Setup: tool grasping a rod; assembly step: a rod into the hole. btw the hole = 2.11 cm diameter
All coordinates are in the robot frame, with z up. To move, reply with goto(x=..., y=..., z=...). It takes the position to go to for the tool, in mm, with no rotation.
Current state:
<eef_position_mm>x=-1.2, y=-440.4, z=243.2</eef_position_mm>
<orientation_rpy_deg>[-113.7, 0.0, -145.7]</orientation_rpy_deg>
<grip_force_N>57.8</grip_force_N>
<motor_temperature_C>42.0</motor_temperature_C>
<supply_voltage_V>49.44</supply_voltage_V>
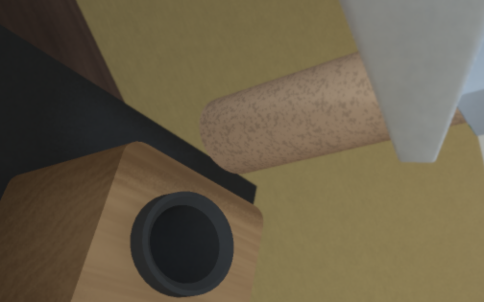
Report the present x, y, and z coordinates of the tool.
x=-1.2, y=-440.4, z=243.2

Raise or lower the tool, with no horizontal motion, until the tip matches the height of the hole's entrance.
goto(x=-1.2, y=-440.4, z=231.5)
